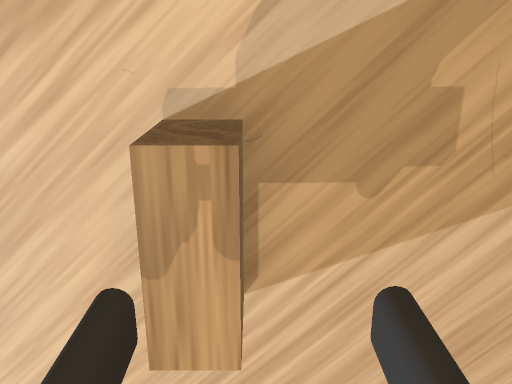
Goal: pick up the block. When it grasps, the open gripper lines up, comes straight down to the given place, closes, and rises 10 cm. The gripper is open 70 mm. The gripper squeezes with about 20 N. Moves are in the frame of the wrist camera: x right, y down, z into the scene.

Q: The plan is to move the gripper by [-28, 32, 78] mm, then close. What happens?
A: A finger catches its edge, and pushes it aside.

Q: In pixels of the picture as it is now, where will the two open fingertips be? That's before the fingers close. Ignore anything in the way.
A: [124, 338] and [270, 337]
